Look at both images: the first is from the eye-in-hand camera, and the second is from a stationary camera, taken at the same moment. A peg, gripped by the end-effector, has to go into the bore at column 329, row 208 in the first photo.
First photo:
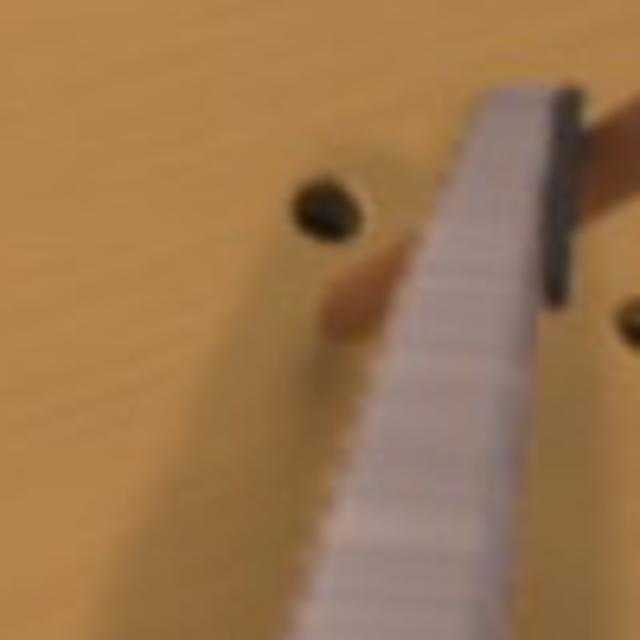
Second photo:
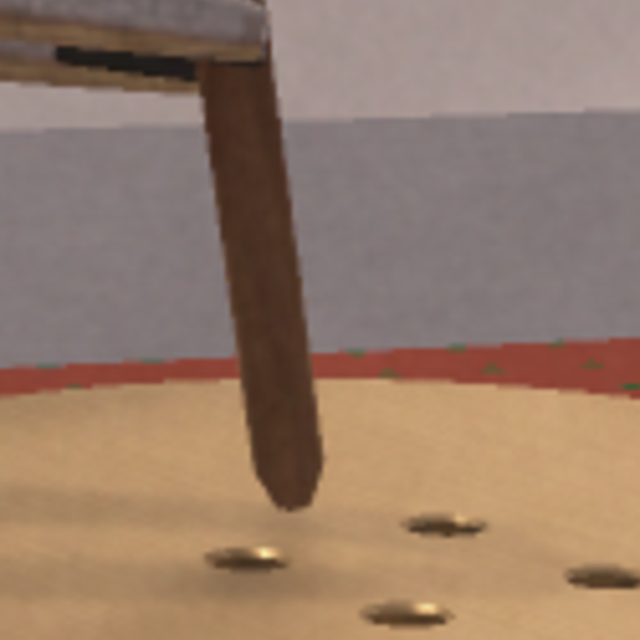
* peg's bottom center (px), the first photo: [333, 323]
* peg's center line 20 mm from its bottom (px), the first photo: [464, 248]
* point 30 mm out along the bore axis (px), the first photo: [417, 1]
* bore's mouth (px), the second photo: [444, 525]
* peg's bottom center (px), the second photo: [293, 499]
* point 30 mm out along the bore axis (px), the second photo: [453, 185]
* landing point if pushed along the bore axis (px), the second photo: [292, 526]
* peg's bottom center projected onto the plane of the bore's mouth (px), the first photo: [327, 337]

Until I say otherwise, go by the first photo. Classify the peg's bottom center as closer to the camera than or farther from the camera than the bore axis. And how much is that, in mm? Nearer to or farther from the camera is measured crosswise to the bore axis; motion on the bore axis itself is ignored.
13 mm closer

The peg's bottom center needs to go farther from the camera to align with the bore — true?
yes

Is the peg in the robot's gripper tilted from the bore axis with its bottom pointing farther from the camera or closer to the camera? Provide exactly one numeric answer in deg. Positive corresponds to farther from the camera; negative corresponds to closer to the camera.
3.7

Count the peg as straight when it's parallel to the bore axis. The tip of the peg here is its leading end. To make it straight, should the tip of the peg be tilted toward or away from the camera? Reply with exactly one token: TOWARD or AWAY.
TOWARD

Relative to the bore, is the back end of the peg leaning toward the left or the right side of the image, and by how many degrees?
Toward the right side, 19.5 degrees

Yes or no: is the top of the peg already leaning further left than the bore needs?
no

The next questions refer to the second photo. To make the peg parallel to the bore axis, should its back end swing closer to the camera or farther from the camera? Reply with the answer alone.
farther

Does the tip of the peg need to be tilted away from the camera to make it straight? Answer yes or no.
no
